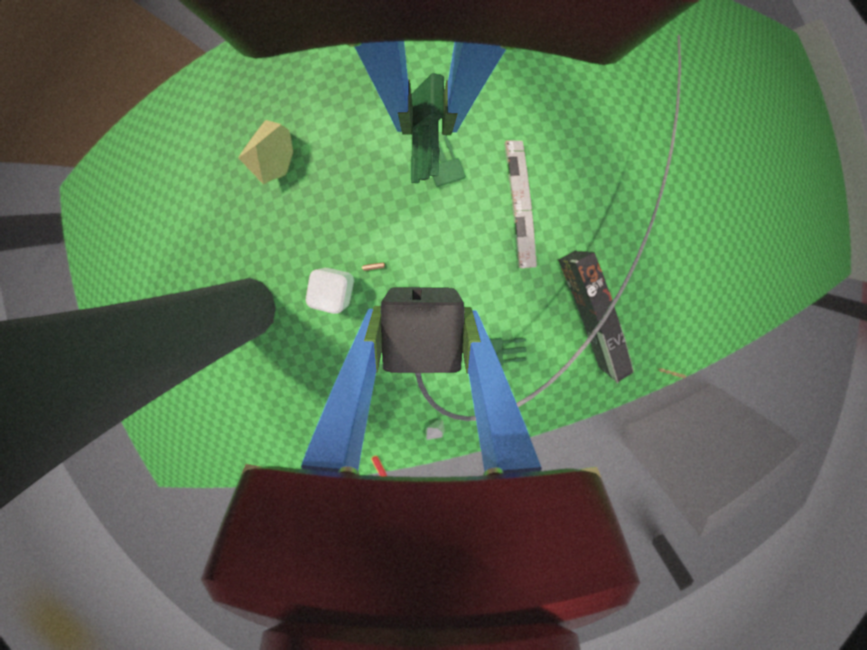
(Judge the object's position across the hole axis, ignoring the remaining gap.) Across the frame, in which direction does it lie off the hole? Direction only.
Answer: right
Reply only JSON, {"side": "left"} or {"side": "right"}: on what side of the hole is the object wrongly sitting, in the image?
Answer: {"side": "right"}
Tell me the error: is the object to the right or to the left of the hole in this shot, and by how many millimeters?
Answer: To the right, 3 millimeters
